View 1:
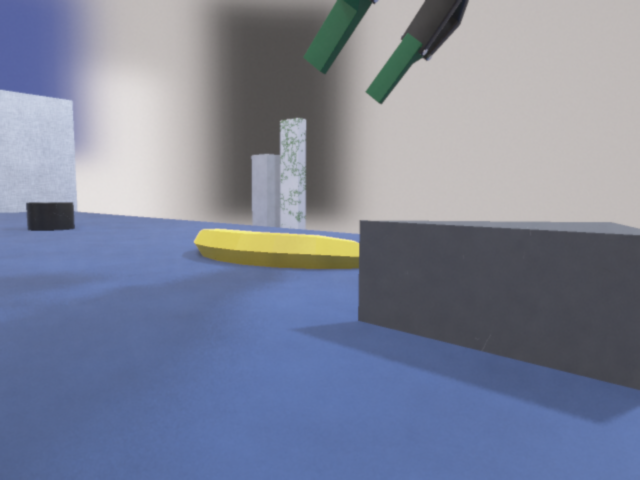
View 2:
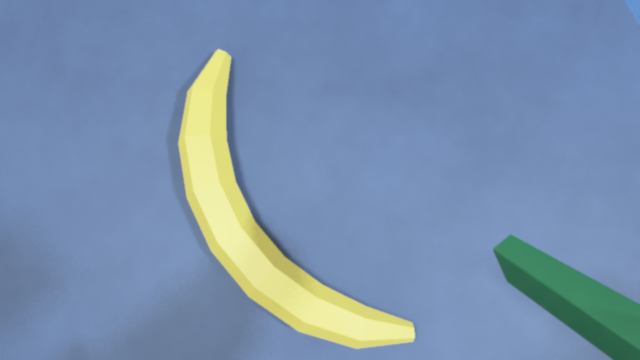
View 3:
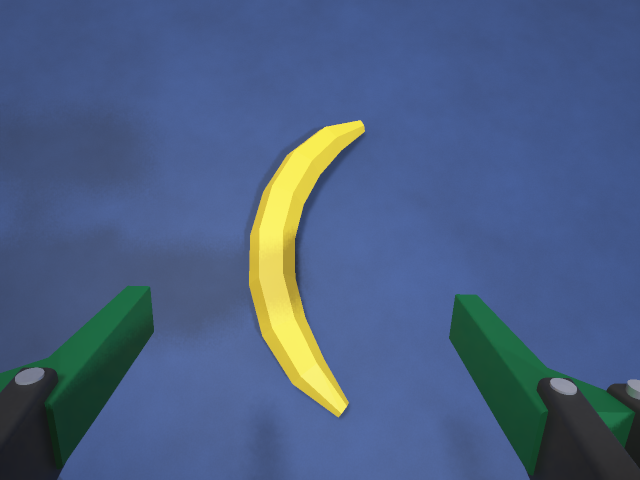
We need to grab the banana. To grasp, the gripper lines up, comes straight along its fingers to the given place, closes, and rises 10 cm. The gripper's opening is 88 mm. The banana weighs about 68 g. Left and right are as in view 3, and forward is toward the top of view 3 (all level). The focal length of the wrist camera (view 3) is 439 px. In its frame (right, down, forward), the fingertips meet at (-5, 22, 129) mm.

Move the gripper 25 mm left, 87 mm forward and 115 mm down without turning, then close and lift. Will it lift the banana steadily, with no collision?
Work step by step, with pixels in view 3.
Open fingertips: (190, 211) and (335, 215)
Their height above the table: 10 mm
Way in: clear.
The fingers overlap it by 23 mm from their tips.
Width at the pads: 27 mm
Once gripped, the pads press on it about 5° from head-on.
Weight: about 68 g
Center of mass: (292, 240)
The pads can hold that.
Answer: Yes

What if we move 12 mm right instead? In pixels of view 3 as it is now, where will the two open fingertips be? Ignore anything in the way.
(194, 311) and (492, 318)
